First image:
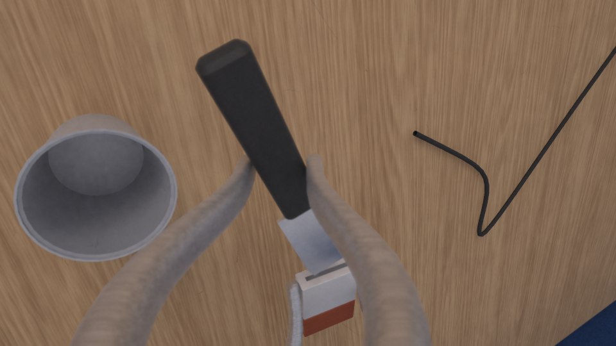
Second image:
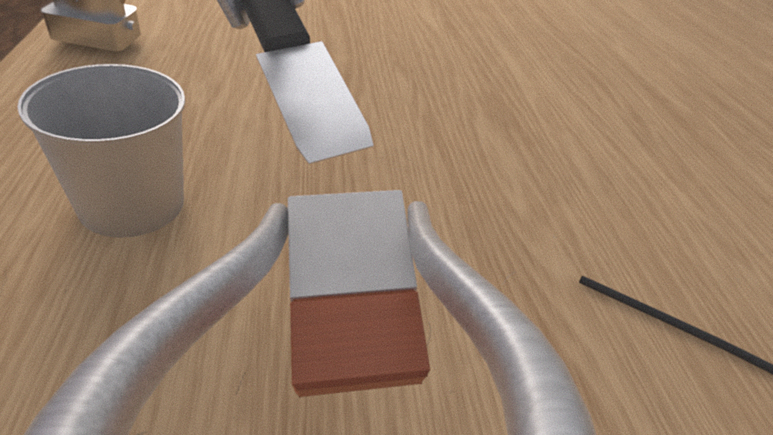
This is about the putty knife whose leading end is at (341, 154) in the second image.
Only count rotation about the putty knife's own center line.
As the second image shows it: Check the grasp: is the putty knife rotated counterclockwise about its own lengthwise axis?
No

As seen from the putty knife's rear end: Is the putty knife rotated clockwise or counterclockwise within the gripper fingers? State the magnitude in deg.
Counterclockwise, 26 degrees

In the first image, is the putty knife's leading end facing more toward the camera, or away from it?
Away

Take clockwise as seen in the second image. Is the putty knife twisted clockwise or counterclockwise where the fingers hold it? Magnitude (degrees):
Clockwise, 26 degrees

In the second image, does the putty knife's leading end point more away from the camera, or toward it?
Toward
